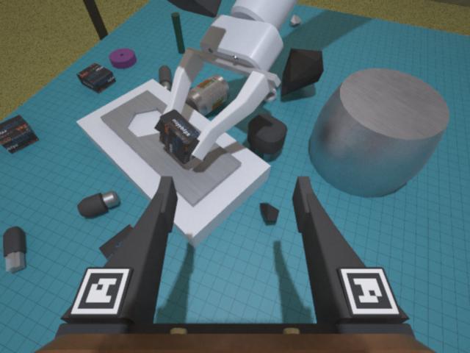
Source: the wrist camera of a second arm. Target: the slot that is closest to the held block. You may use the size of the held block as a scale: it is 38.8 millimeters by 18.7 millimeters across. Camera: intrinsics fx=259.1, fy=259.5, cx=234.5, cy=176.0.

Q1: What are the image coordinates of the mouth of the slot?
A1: [184, 152]
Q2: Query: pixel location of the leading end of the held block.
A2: [178, 147]
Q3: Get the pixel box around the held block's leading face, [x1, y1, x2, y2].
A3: [158, 130, 197, 165]
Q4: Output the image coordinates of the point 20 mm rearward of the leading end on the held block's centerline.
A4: [179, 135]
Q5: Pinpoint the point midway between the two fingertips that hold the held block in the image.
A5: [177, 143]
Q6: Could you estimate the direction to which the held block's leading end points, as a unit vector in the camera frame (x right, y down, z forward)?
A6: [-0.25, 0.48, 0.84]
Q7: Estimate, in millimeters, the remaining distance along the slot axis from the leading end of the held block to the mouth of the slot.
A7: 14.3 mm
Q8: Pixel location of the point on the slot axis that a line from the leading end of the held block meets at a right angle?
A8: [182, 144]
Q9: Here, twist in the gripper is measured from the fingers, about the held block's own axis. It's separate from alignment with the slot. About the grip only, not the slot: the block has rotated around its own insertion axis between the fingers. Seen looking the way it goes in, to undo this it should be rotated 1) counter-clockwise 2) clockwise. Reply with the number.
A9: 2
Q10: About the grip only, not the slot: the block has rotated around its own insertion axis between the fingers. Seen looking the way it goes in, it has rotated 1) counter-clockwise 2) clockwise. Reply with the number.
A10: 1
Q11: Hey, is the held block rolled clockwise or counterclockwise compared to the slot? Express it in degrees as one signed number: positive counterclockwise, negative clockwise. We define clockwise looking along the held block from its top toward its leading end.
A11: 0.0
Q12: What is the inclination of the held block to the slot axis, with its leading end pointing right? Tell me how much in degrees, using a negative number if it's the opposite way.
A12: -12.5
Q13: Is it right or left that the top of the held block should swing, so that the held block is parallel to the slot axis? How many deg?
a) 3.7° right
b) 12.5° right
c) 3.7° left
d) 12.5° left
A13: d
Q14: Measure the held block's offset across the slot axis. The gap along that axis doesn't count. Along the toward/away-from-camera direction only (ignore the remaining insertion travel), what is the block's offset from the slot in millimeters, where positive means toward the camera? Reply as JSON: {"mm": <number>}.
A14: {"mm": 2.7}
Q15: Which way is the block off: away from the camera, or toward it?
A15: toward
